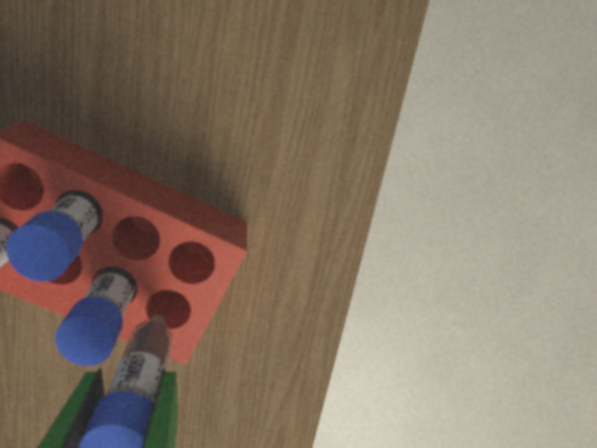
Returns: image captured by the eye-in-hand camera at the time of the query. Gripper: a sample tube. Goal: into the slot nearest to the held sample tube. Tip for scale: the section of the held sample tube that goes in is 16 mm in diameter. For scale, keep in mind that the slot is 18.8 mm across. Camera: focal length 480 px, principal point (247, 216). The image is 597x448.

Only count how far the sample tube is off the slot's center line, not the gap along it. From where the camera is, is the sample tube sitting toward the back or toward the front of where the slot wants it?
back
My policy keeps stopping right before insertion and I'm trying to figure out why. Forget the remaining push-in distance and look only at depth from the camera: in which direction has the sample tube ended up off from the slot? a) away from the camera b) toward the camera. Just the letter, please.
a
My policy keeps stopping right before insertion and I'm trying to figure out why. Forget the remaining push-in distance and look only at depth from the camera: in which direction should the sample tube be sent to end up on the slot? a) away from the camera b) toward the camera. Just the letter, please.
b
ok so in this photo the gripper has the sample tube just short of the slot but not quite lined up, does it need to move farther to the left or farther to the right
farther to the right
